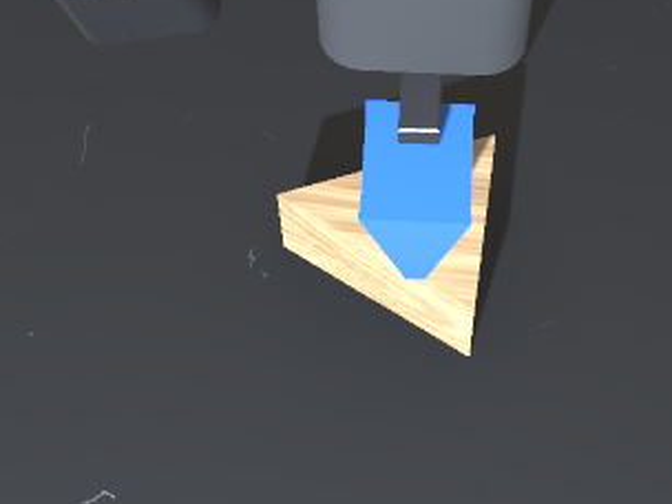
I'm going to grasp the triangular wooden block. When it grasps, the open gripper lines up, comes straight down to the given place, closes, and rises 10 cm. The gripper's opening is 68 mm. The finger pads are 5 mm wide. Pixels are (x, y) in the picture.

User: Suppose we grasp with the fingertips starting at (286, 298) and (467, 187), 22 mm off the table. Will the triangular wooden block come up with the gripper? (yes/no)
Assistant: no
